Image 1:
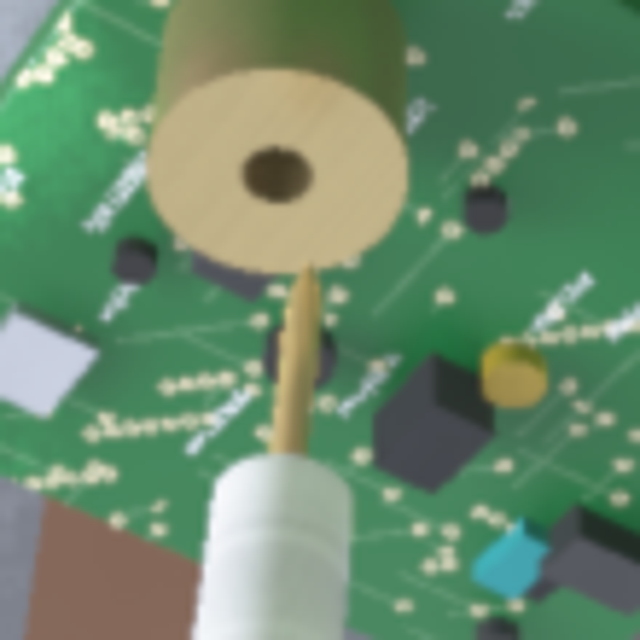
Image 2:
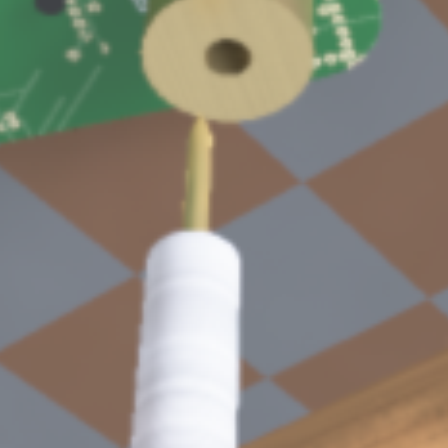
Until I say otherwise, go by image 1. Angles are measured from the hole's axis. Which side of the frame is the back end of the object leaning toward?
Left

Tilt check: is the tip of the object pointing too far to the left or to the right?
right

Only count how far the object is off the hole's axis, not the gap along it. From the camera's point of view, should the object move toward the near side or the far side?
Toward the near side.

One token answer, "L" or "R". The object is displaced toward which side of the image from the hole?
R
